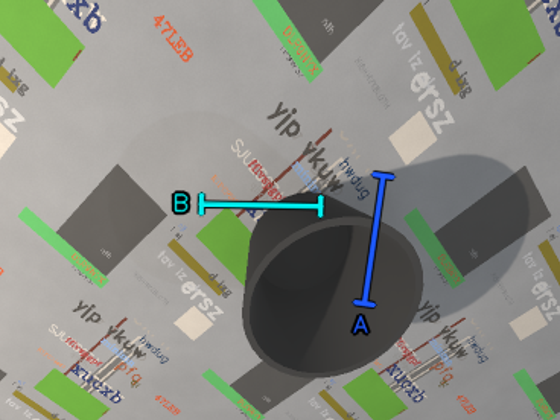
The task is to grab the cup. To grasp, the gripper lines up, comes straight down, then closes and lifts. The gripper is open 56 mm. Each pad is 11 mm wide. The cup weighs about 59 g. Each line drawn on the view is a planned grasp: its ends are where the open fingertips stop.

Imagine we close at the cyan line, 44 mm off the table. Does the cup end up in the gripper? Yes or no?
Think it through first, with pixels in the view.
Open fingertips: [201, 204] and [320, 206]
Way in: a finger hits the cup at [339, 224].
Answer: No
